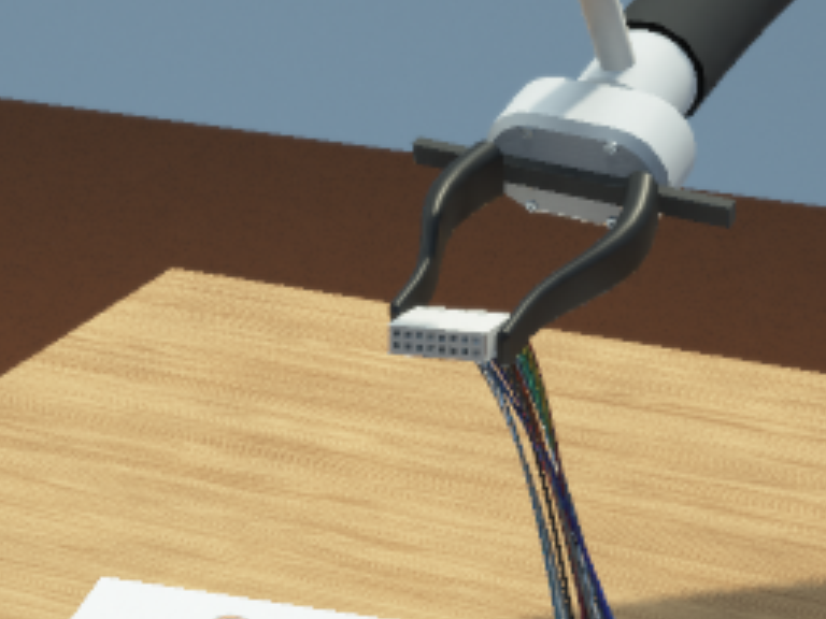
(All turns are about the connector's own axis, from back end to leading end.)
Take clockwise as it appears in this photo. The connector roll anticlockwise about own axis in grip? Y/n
yes
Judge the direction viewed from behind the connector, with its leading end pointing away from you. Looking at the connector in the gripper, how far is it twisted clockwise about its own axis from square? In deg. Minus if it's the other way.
+7
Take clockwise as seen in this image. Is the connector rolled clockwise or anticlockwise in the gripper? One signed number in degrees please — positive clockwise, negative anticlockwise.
-7
